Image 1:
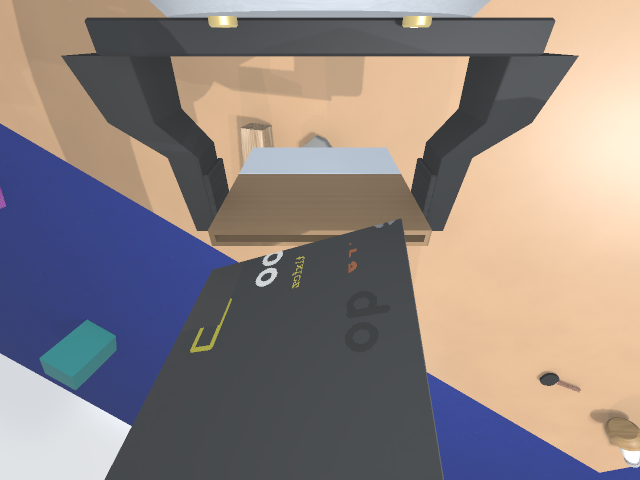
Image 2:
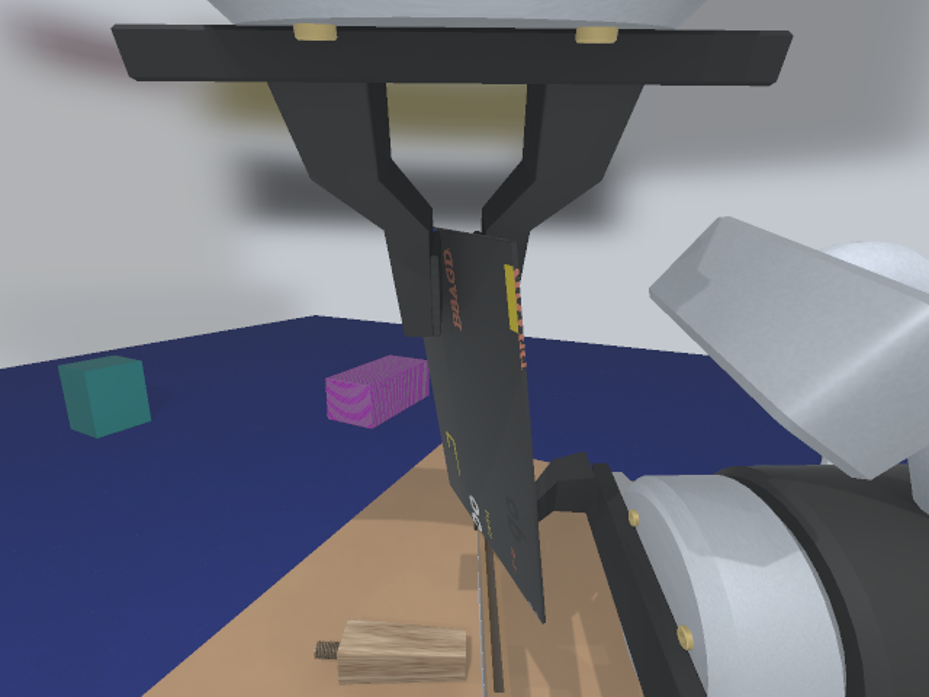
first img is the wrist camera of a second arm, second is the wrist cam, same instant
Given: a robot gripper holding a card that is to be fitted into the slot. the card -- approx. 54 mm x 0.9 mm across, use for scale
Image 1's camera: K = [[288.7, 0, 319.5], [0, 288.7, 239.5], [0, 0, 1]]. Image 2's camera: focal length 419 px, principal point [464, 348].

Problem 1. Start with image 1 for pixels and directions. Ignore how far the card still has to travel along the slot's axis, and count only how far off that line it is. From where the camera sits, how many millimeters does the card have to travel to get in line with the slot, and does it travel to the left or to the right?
6.3 mm, to the right
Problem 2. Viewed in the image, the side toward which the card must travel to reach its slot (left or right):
Right
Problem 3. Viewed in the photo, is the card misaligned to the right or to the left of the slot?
Left
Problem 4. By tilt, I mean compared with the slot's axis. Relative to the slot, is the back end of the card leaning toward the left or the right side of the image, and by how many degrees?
Toward the left side, 6 degrees
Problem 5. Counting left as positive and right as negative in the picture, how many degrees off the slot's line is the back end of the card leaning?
6°
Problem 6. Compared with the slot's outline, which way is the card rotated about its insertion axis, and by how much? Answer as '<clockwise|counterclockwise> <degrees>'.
counterclockwise 25
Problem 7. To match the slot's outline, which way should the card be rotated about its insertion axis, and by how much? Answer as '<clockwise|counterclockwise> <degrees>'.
clockwise 25
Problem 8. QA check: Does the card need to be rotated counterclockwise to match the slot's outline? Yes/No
No
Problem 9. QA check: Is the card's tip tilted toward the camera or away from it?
The tip is tilted 6° toward the camera.
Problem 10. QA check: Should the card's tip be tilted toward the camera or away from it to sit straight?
The tip should be tilted 6° away from the camera.
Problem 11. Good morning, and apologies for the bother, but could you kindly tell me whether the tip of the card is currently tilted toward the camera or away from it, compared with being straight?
Toward
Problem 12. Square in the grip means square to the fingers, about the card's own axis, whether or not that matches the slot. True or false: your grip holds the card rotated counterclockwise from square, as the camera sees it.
True
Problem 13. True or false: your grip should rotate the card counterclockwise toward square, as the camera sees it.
False
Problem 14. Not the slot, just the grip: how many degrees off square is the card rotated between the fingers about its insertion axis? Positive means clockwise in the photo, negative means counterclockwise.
-24°
